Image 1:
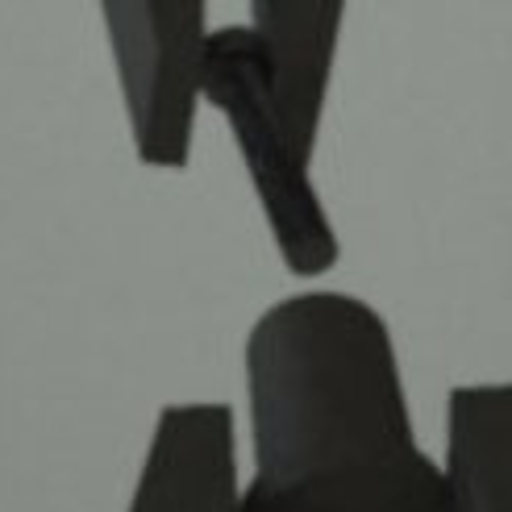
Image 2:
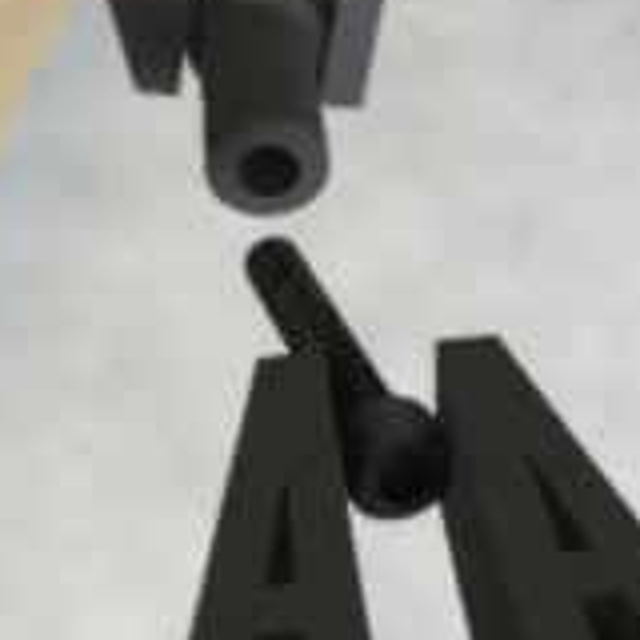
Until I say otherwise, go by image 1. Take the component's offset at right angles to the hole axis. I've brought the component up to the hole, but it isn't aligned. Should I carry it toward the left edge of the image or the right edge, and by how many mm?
The left edge, 0.9 mm

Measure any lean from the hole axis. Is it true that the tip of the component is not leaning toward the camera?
Yes

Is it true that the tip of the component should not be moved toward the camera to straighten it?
No

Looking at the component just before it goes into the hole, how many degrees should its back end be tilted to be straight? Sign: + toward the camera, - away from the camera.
-15°

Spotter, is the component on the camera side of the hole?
Yes

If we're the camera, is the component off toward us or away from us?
toward us

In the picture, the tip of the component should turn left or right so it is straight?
left

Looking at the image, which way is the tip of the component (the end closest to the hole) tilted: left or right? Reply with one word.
right

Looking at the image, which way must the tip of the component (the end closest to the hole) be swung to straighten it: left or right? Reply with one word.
left
